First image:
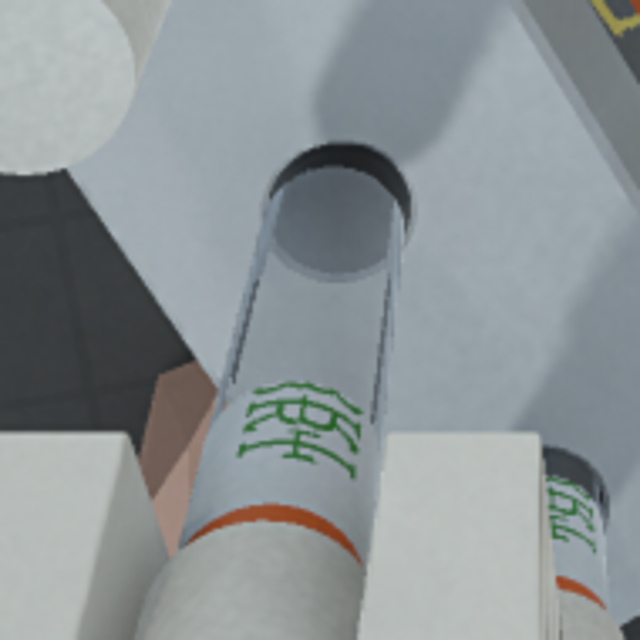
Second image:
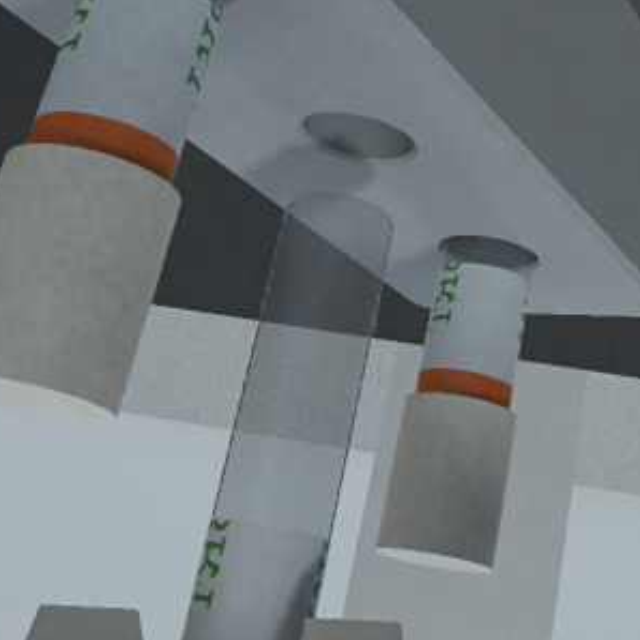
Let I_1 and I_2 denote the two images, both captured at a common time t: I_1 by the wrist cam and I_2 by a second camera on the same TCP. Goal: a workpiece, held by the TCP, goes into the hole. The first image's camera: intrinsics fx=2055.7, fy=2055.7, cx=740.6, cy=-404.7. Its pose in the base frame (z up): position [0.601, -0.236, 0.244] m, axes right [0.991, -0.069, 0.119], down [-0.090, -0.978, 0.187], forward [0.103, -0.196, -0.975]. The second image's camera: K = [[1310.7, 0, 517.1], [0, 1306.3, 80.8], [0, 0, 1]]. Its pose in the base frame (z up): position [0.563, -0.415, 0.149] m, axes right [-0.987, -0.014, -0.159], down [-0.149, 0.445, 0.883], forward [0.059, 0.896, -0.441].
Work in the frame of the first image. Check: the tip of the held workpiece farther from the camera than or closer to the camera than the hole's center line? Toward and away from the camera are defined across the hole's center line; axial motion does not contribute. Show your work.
The first image: tip at (333, 226), hole at (339, 211)
The second image: tip at (342, 210), hole at (357, 139)
Let g be the gap along the axis, d the offset away from the first image's camera, and s the offset to the right in the first image
s ≈ -0.2 mm
In the first image it looks 1.0 mm out along the axis: 0.46 g + 0.89 d = 1.0
In the second image it looks 6.5 mm out along the axis: 0.93 g - 0.38 d - 0.02 s = 6.5
Solving: g = 6.1 mm, d = -2.1 mm
=> closer

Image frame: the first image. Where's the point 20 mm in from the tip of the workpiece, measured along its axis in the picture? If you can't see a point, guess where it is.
(305, 385)

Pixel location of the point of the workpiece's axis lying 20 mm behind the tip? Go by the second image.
(292, 434)

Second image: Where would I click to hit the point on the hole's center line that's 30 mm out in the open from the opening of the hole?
(277, 476)

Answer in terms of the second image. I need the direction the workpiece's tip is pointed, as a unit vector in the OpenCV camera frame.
[0.15, -0.89, 0.43]

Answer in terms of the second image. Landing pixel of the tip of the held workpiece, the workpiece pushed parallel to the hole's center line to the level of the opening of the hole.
(356, 148)

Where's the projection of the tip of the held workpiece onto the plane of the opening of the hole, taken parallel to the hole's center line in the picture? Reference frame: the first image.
(340, 184)
